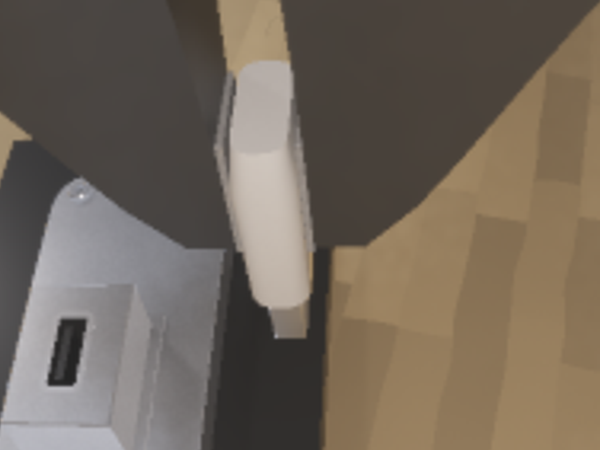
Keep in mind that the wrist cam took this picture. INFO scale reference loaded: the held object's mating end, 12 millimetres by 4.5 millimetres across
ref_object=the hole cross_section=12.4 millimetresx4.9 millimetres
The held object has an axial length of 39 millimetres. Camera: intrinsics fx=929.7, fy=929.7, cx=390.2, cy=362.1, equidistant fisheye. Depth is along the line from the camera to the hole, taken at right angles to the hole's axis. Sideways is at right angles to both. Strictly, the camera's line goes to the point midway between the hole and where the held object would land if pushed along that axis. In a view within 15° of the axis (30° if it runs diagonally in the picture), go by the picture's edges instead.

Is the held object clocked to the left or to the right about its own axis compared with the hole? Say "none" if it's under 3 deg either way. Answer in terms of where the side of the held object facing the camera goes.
none
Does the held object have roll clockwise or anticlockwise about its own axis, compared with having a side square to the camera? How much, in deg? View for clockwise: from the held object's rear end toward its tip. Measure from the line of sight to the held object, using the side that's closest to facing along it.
Clockwise, 11 deg
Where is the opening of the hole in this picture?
(67, 351)
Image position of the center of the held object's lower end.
(293, 303)
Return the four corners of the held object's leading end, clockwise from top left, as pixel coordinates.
(280, 269), (310, 268), (306, 339), (274, 339)
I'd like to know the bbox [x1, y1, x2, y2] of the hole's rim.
[45, 317, 88, 386]
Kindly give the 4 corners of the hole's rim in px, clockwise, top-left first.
(60, 317), (88, 317), (75, 386), (45, 385)
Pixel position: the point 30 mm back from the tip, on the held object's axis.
(270, 162)
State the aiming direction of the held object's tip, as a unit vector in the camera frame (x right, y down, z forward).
[0.00, 0.49, 0.87]
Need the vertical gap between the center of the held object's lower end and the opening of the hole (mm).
10 mm
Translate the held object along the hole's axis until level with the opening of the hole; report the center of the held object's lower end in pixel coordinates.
(299, 341)
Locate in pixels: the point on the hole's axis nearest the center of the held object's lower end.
(47, 315)
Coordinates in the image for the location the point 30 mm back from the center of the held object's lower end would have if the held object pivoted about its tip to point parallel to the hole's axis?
(270, 162)
